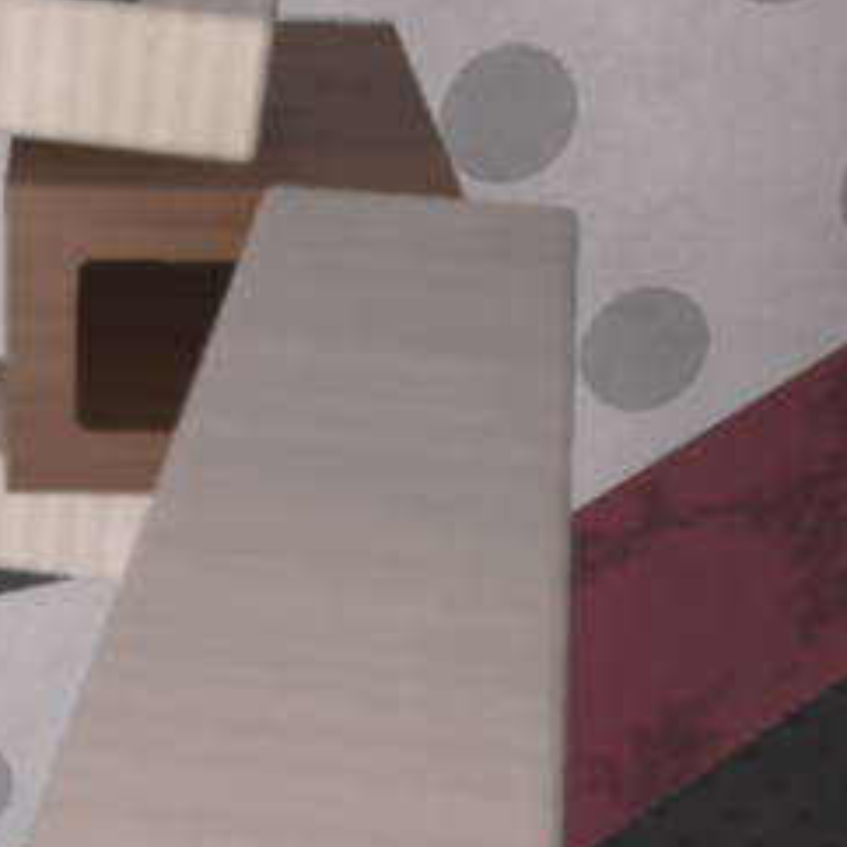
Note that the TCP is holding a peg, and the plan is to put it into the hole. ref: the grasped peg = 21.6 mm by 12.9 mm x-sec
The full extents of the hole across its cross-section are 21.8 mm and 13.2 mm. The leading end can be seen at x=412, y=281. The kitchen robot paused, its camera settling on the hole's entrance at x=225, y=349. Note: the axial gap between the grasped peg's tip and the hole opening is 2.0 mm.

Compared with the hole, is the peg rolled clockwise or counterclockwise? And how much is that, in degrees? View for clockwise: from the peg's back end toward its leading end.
0°
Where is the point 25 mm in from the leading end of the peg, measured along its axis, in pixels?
x=384, y=429
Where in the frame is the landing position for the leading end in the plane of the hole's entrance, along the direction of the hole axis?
x=409, y=271
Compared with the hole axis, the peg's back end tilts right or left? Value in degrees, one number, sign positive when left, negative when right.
+10
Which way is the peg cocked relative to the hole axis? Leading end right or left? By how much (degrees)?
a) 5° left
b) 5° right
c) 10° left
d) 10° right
d
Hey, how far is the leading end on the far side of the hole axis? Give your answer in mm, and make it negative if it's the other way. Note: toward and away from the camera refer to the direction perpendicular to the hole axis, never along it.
-2
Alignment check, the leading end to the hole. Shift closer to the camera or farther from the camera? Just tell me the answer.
Farther
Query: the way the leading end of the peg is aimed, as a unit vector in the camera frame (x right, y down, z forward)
[0.20, -0.56, 0.80]
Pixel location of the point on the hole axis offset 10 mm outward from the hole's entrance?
x=231, y=403
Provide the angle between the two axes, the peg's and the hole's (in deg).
10
